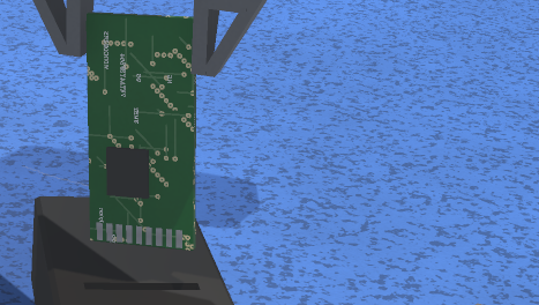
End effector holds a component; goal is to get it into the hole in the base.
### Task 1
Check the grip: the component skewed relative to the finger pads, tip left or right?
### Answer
right
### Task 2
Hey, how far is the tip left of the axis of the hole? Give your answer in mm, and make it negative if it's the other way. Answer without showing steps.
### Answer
0.5
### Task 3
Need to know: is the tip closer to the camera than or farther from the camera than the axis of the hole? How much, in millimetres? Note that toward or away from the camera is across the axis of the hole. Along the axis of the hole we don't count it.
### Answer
farther, 3.5 mm
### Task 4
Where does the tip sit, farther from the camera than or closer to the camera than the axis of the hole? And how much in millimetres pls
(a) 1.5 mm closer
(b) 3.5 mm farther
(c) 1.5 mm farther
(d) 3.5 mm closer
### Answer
b
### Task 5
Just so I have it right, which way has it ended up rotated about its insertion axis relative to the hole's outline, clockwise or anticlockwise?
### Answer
Clockwise
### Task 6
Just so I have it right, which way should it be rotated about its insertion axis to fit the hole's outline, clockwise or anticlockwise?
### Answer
Anticlockwise
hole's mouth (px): (142, 286)
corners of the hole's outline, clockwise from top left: (83, 282), (197, 283), (200, 290), (85, 289)
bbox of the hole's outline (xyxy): [83, 282, 200, 290]
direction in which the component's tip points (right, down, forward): [0.01, 0.95, 0.31]
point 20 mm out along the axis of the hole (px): (149, 189)
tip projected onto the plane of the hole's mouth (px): (139, 278)
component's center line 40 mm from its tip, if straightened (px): (156, 43)
